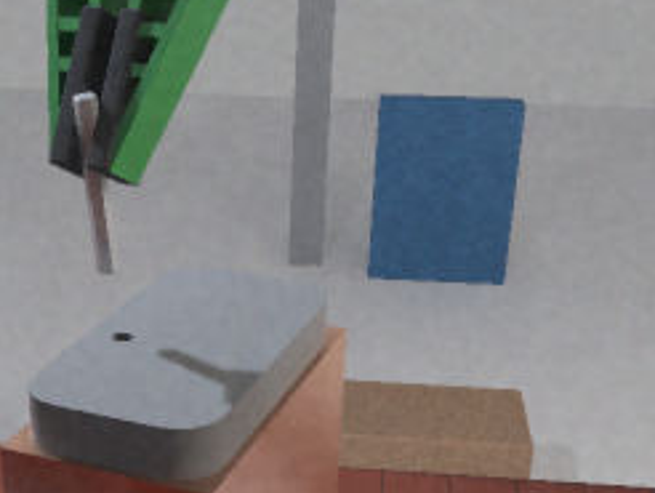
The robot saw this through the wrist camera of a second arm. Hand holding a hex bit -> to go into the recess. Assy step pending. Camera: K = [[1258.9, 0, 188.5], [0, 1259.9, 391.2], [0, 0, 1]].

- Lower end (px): (108, 271)
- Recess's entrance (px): (122, 337)
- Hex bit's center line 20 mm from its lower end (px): (97, 192)
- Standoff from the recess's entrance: 16.1 mm
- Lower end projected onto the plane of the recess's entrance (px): (110, 332)

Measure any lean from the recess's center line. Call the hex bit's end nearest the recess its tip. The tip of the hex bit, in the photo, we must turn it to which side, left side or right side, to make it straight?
left

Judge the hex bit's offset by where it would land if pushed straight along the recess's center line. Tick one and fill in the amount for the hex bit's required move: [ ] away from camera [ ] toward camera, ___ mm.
Toward camera, 3.1 mm

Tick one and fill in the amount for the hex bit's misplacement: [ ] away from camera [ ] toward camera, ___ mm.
Away from camera, 3.1 mm

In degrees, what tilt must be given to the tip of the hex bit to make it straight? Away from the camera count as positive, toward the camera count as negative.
-4°

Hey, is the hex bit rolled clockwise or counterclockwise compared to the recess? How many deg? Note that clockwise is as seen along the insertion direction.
Hard to tell from this view: somewhere between 53 deg clockwise and 2 deg counterclockwise. A closer look or another angle would help.
